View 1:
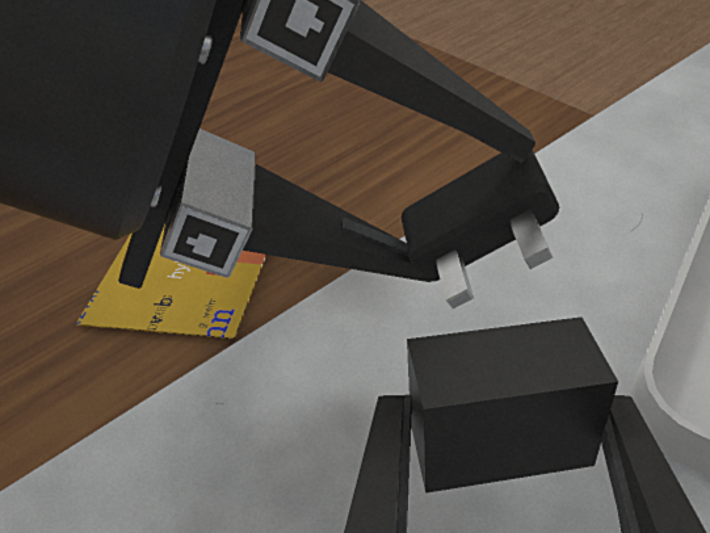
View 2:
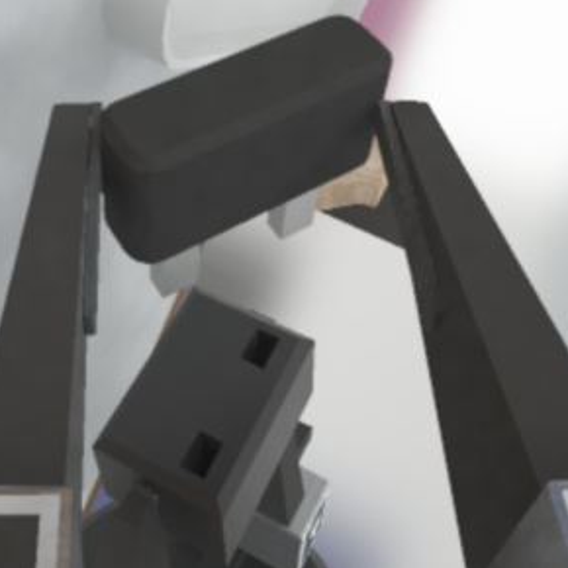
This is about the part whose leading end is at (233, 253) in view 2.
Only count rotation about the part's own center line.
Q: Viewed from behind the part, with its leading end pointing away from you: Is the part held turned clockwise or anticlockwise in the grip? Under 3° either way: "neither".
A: anticlockwise
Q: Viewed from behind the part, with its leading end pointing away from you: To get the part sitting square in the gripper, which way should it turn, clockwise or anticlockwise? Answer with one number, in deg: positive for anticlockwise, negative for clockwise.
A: -29
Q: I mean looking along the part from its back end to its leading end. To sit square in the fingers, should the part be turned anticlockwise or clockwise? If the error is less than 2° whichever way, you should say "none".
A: clockwise
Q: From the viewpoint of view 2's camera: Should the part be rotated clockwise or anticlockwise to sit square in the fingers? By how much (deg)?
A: clockwise, 29°
